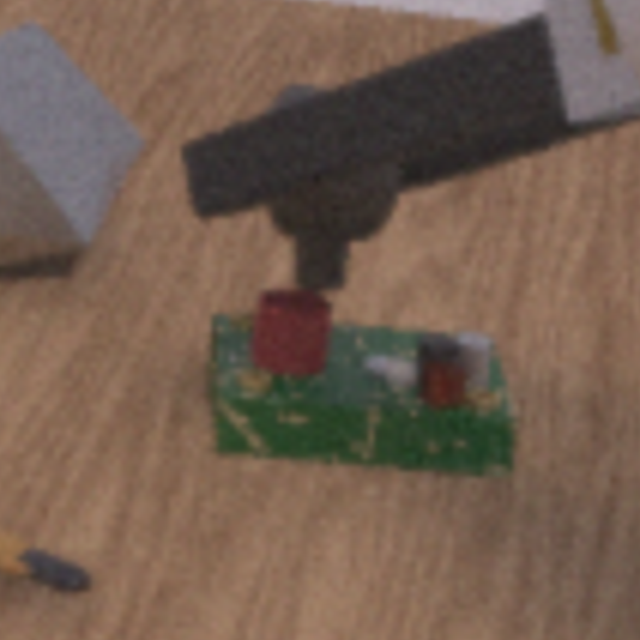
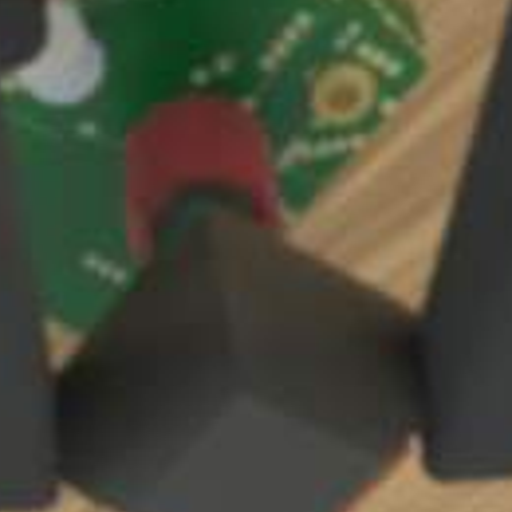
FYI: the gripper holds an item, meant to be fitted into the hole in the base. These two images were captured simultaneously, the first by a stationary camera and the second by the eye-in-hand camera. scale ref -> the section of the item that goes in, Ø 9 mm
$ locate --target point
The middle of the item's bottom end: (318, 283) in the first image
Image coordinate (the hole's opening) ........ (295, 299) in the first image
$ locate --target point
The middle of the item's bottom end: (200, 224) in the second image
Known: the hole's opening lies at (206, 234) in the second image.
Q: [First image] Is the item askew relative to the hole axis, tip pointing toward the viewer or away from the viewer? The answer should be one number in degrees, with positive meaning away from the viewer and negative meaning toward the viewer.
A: 1
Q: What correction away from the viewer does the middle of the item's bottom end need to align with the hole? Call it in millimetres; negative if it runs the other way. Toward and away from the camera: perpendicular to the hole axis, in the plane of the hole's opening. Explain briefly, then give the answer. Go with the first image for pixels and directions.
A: The first image: tip at (318, 283), hole at (295, 299)
The second image: tip at (200, 224), hole at (206, 234)
Let g be the gap along the axis, d the offset away from the first image's camera, and s the offset to the right in the first image
s ≈ 3.4 mm
In the first image it looks 3.1 mm out along the axis: 0.95 g + 0.33 d = 3.1
In the second image it looks -0.4 mm across the axis (right is positive): -0.76 d - 0.65 s = -0.4
Solving: g = 4.1 mm, d = -2.4 mm
Final answer: 2.4
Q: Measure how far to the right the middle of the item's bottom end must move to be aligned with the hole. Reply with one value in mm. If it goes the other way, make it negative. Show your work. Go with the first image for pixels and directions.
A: Tip at (318, 283), hole at (295, 299)
Gap along the axis ≈ 4.2 mm
Pushed straight in, it lands at (315, 307)
Its miss has a component of 20.9 px to the right
Scale that way ≈ 6.15 px/mm
Offset = 20.9 / 6.15 = 3.4 mm
Final answer: -3.4
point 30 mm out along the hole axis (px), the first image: (317, 123)
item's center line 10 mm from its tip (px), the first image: (323, 224)
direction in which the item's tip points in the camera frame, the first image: [-0.03, 0.91, 0.41]
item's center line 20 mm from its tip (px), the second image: (235, 387)
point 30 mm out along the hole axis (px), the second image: (240, 478)
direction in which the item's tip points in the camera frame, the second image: [-0.06, -0.75, 0.65]
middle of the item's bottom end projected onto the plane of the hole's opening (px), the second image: (196, 194)
